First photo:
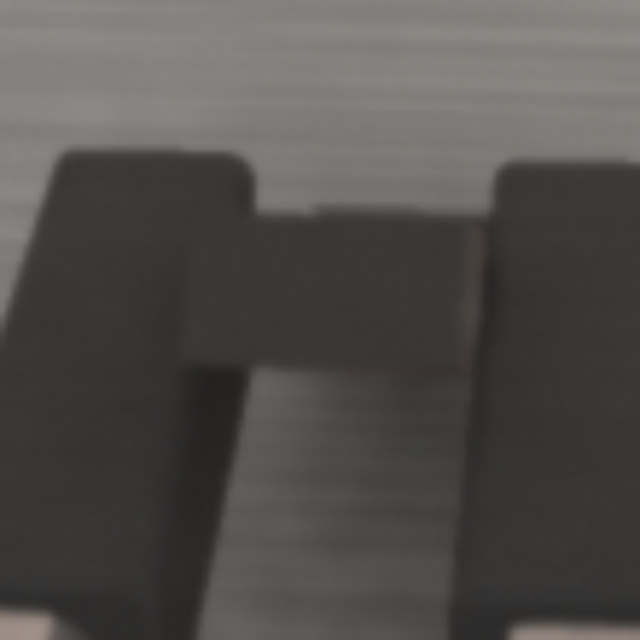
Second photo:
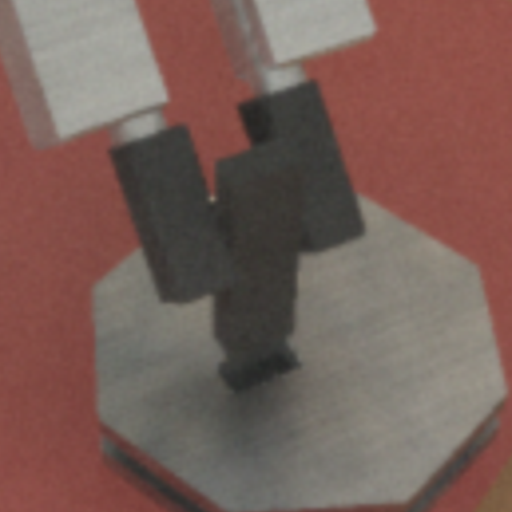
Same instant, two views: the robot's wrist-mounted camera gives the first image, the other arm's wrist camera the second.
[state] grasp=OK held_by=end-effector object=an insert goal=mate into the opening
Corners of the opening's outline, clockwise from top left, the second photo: (215, 362), (283, 335), (303, 364), (234, 392)
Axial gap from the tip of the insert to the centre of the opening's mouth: 5.3 mm

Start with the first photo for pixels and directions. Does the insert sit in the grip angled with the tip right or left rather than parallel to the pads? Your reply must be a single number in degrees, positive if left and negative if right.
0

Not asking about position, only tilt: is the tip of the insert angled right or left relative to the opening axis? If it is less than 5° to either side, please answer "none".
none
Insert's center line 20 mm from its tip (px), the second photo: (256, 261)

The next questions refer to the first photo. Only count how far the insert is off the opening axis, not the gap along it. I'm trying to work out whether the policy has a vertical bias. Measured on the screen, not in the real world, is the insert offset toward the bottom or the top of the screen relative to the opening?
Bottom
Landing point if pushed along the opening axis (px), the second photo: (252, 352)
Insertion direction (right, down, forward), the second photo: [-0.06, 0.64, 0.77]

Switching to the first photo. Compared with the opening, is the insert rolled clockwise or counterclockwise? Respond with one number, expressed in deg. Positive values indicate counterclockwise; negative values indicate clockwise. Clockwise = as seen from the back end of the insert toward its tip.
0

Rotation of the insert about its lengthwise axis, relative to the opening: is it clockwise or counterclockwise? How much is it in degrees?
0°
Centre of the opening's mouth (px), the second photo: (259, 363)
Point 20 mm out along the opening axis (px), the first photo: (389, 258)
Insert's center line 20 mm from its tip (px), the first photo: (375, 307)
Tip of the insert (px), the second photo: (253, 334)
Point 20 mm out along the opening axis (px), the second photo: (262, 293)
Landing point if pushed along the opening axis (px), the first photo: (412, 320)
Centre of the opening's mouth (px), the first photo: (417, 274)
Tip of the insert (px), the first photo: (405, 318)

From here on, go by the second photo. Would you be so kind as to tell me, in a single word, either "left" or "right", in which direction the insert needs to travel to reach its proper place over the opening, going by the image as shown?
right

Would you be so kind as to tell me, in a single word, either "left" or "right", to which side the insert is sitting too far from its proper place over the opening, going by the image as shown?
left

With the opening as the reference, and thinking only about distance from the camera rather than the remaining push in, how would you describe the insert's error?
Further from the camera than the target

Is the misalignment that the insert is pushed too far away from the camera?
Yes
